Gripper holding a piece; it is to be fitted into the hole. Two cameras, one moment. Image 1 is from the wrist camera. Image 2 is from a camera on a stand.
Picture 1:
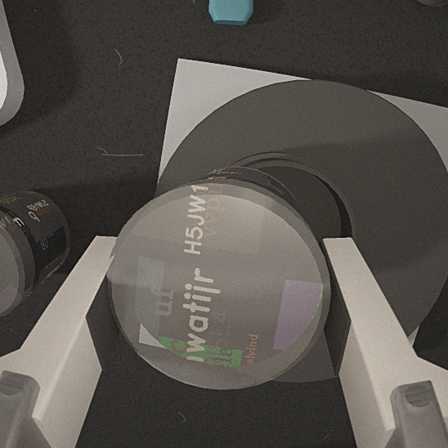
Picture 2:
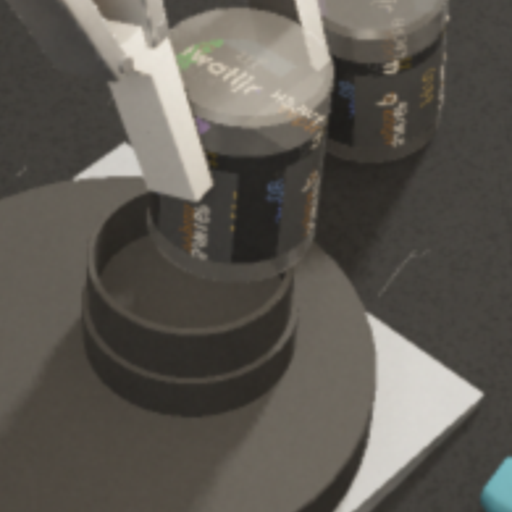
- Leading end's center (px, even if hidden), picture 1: (236, 233)
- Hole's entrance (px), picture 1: (277, 242)
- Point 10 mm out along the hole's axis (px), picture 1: (279, 250)
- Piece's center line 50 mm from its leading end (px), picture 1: (220, 279)
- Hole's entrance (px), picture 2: (191, 254)
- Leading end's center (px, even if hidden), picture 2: (230, 227)
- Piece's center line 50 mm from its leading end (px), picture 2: (241, 97)
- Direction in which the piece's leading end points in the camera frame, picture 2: [-0.08, 0.65, 0.76]
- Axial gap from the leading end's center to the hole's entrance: 1.3 mm
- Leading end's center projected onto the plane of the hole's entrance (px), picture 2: (230, 230)
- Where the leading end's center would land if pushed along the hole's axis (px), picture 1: (236, 232)
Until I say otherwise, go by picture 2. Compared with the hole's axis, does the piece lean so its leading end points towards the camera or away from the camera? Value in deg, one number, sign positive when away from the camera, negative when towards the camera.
-2.2
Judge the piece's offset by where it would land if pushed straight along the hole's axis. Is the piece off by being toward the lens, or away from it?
Away from the lens, 10.3 mm.
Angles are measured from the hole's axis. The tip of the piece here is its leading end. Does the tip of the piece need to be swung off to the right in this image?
Yes.
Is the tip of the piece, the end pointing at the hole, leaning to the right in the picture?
No
